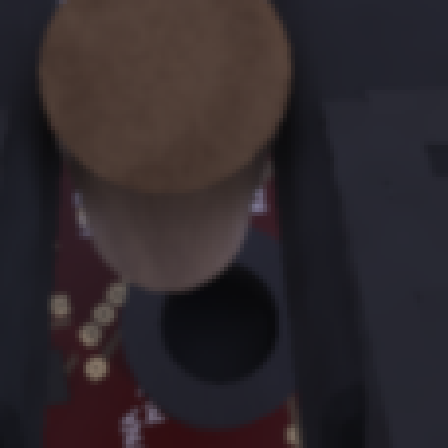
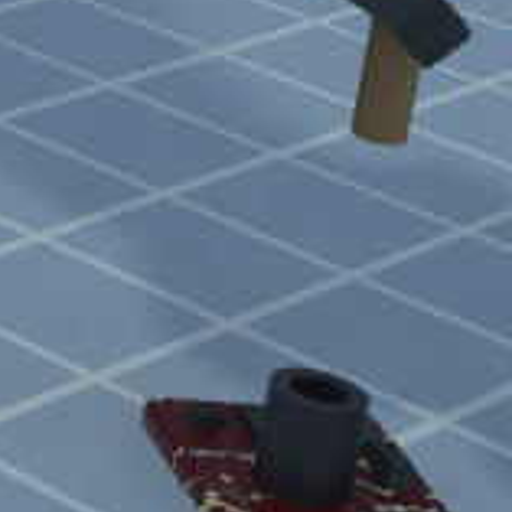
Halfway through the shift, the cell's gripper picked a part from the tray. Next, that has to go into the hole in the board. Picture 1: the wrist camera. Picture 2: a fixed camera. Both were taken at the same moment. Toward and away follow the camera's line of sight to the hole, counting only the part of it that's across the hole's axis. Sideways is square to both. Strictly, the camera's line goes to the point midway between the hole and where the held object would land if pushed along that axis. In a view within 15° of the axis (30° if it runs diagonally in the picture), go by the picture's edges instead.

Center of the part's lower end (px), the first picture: (167, 208)
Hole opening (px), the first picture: (219, 321)
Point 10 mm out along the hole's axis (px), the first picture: (223, 310)
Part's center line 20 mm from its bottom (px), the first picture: (166, 134)
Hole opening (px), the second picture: (319, 389)
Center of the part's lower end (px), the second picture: (378, 135)
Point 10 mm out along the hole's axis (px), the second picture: (330, 332)
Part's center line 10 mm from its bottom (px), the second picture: (390, 75)
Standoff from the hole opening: 42.3 mm
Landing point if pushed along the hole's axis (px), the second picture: (330, 381)
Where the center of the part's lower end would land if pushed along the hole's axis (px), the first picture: (169, 290)
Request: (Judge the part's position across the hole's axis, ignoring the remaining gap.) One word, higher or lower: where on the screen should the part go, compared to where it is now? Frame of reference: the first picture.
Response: lower
